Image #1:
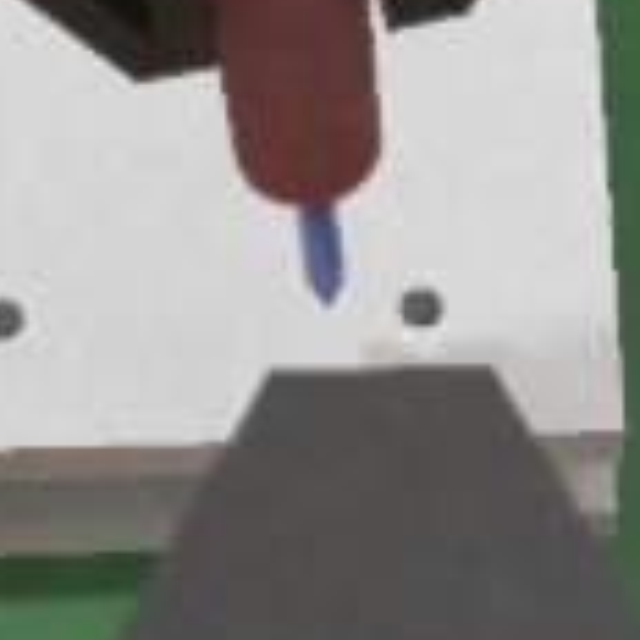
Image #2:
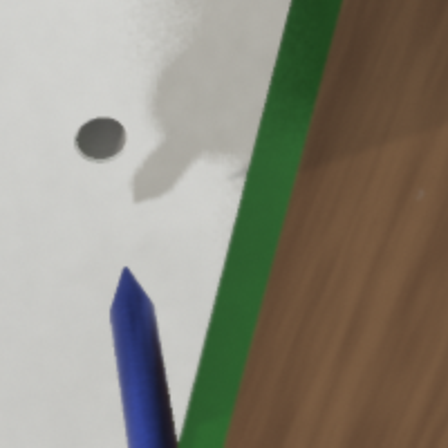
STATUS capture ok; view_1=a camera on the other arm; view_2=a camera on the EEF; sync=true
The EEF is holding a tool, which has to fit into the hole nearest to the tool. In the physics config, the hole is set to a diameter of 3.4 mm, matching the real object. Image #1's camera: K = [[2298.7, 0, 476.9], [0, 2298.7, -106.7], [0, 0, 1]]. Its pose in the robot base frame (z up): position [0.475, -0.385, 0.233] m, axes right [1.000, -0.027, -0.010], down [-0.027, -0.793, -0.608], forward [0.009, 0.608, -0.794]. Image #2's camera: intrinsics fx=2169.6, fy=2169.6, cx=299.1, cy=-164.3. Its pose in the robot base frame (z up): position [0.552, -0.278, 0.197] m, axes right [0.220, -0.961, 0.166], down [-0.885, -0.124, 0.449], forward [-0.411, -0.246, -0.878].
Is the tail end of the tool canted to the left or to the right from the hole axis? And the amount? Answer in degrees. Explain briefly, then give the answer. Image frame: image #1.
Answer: Tip at (329, 306)
30 mm back along its center line: (300, 85)
If it were straight, that would be at (300, 85)
The difference has a component of 0.0 px to the right
At about 15.88 px/mm, that's 0.0 / 15.88 = 0.0 mm
Its tail end leans asin(0.0 / 30) = 0° that way
Final answer: 0 degrees

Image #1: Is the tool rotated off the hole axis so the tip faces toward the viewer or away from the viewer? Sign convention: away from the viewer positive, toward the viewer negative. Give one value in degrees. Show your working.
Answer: If it were straight, the tool would be seen about 28° from end-on
It's seen about 28° from end-on
Its tail end leans 28 - 28 = 0°
Final answer: 0

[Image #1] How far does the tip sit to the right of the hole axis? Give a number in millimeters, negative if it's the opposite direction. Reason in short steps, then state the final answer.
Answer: Tip at (329, 306), hole at (421, 307)
Gap along the axis ≈ 5.2 mm
Pushed straight in, it lands at (333, 338)
Its miss has a component of 90.5 px to the left
Scale that way ≈ 13.24 px/mm
Offset = 90.5 / 13.24 = 6.8 mm
Final answer: -6.8

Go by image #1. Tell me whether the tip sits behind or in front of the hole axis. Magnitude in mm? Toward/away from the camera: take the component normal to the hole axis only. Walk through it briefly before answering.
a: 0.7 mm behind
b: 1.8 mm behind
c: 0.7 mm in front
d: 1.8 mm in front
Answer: Image #1: tip at (329, 306), hole at (421, 307)
Image #2: tip at (125, 269), hole at (102, 139)
Let g be the gap along the axis, d the offset away from image #1's camera, and s the offset to the right in image #1
s ≈ -6.8 mm
In image #1 it looks 0.5 mm out along the axis: 0.46 g + 0.89 d + 0.04 s = 0.5
In image #2 it looks 8.7 mm out along the axis: 0.57 g - 0.18 d - 0.8 s = 8.7
Solving: g = 5.2 mm, d = -1.8 mm
Final answer: d

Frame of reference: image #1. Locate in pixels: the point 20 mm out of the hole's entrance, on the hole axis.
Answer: (412, 172)

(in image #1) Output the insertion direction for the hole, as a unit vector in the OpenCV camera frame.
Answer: [0.01, 0.61, 0.79]

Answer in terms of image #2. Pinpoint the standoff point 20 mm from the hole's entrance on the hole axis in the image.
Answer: (131, 332)

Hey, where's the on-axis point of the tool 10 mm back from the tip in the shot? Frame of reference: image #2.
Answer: (140, 368)

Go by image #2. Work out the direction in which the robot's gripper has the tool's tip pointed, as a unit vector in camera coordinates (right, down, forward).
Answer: [-0.17, -0.45, 0.88]

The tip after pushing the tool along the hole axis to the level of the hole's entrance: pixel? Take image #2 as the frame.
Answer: (118, 222)
